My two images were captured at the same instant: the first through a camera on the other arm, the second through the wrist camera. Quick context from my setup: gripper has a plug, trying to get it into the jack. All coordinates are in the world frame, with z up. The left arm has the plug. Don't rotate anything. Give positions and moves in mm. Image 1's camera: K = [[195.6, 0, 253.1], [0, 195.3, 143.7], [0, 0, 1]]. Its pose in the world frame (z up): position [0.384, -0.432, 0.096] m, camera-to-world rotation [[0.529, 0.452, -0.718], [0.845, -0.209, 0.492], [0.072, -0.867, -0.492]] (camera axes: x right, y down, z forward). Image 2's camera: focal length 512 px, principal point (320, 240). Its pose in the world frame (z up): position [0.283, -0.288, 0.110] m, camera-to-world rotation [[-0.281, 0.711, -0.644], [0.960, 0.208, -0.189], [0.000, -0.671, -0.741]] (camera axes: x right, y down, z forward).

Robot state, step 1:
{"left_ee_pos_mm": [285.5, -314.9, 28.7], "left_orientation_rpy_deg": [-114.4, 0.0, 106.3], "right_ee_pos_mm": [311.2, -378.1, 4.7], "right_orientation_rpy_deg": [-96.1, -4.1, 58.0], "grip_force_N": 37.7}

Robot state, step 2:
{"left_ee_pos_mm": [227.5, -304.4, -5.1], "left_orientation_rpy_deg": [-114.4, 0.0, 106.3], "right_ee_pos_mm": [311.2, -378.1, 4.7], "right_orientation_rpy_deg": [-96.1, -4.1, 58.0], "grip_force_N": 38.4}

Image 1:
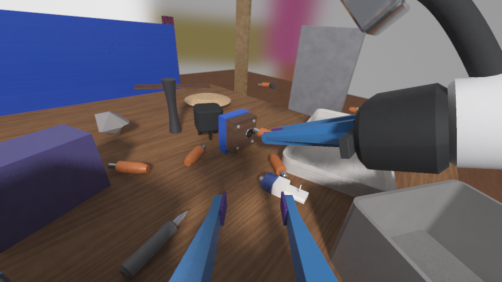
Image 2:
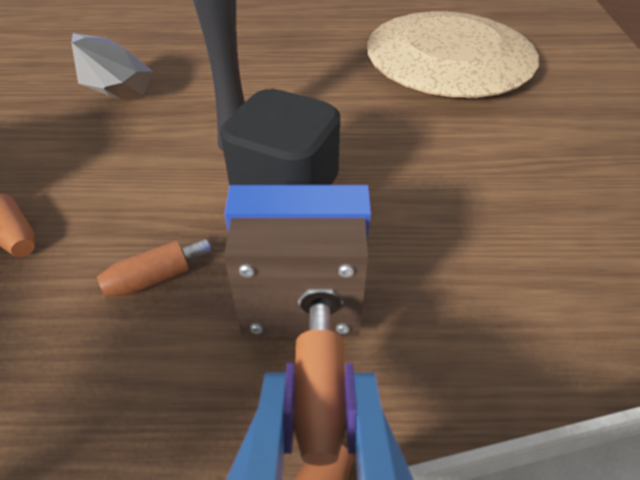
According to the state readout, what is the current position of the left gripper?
[227.5, -304.4, -5.1]
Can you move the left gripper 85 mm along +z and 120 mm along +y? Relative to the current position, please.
[0.0, 120.0, 85.0]
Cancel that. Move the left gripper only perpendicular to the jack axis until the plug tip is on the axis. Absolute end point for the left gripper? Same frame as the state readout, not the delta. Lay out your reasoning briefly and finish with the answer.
Now at [227.5, -304.4, -5.1]
Move by [-0.1, 0.2, -7.7]
x: 227.5 - 0.1 = 227.4
y: -304.4 + 0.2 = -304.2
z: -5.1 - 7.7 = -12.8
Answer: [227.4, -304.2, -12.8]
